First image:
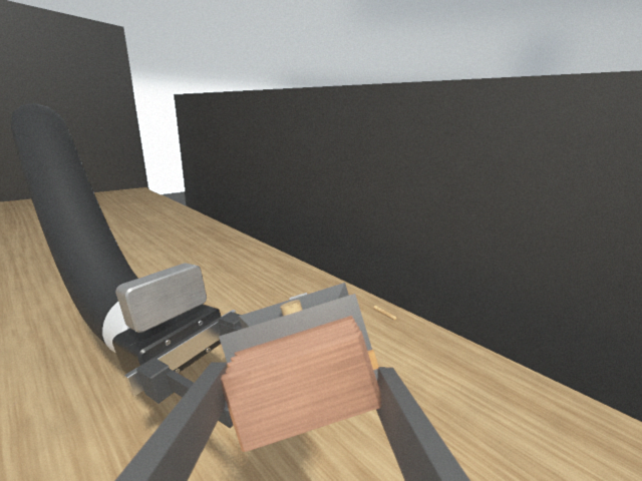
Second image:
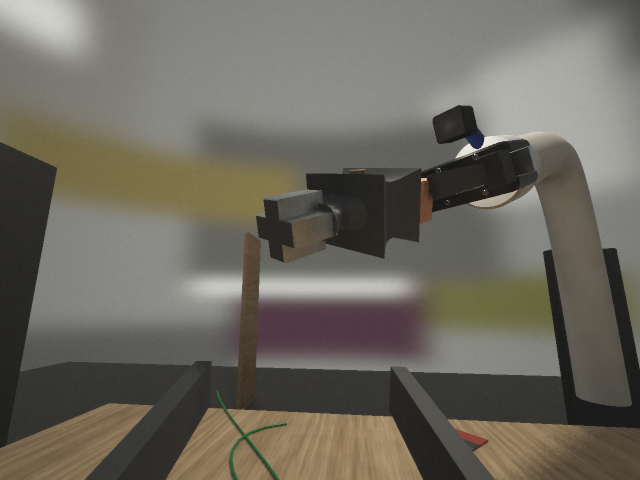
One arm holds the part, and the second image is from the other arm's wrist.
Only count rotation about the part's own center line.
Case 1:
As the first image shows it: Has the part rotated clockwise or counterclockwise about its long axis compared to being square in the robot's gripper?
counterclockwise
